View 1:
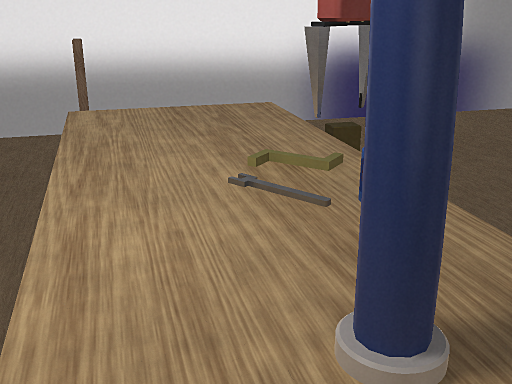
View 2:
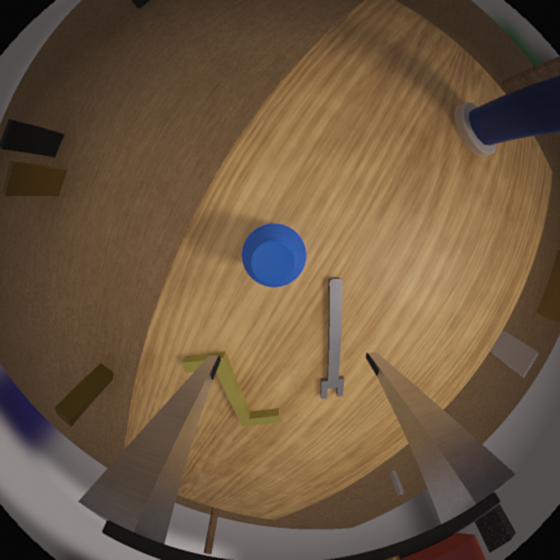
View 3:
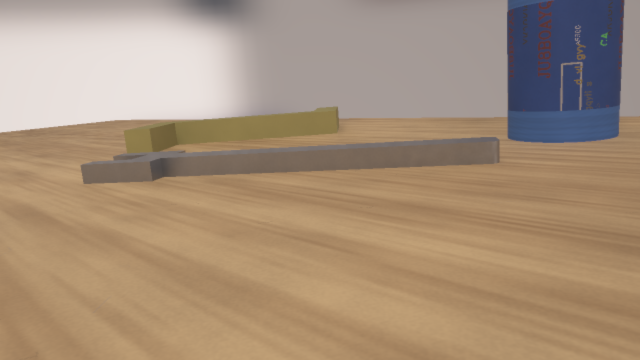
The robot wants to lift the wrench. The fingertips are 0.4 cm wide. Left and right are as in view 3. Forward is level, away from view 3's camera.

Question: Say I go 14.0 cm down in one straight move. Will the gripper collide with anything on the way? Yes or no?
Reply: Yes
